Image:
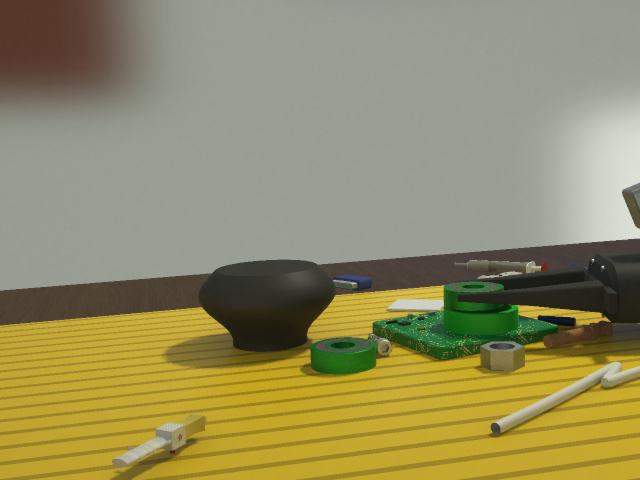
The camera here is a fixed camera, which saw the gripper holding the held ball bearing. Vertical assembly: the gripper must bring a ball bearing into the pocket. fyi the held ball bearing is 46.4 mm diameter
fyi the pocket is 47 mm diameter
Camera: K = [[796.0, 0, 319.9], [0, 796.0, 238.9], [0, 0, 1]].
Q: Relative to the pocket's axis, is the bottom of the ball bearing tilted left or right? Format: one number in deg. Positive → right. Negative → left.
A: 0
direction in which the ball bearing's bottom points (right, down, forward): [0.04, 0.99, 0.11]
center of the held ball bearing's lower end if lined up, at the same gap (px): [480, 305]

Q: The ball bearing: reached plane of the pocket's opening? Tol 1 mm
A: yes

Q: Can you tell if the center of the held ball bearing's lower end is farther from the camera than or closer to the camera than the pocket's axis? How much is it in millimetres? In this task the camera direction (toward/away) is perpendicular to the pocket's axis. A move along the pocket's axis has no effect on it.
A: Can't tell exactly from this view: probably between 7.0 mm closer and 9.0 mm farther. A closer look or another angle would help.
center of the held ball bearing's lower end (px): [473, 304]
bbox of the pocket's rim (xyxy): [449, 300, 511, 313]
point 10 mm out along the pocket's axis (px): [480, 294]
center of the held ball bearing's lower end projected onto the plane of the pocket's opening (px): [473, 305]
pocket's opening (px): [480, 306]
